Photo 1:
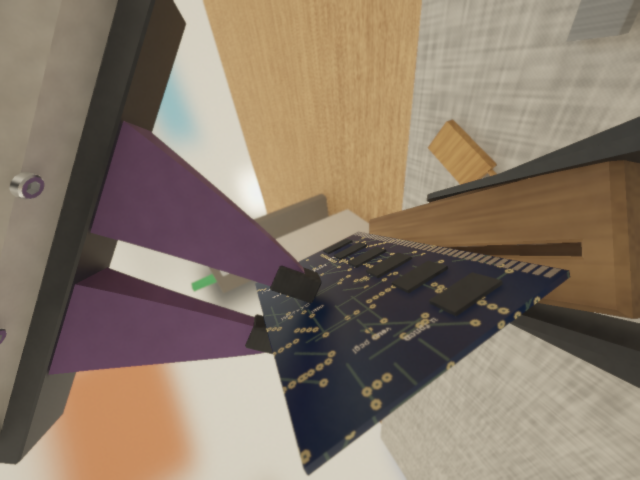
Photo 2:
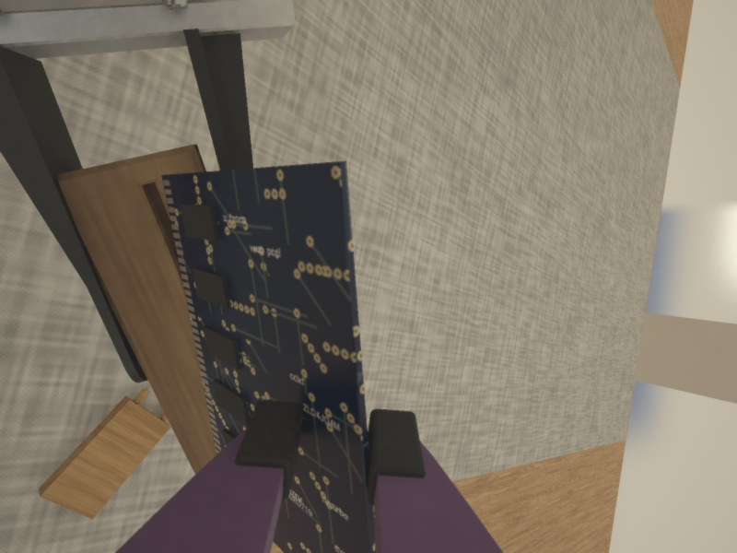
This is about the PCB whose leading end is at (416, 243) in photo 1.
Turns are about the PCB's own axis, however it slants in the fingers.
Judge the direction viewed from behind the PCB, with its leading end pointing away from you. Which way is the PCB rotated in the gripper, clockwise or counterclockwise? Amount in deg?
Counterclockwise, 13.6°
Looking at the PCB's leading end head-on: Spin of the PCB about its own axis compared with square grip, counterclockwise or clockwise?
Clockwise
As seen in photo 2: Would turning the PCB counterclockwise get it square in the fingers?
No
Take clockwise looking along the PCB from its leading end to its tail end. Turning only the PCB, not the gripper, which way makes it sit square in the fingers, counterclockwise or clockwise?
Counterclockwise
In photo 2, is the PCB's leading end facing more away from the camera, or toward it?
Away
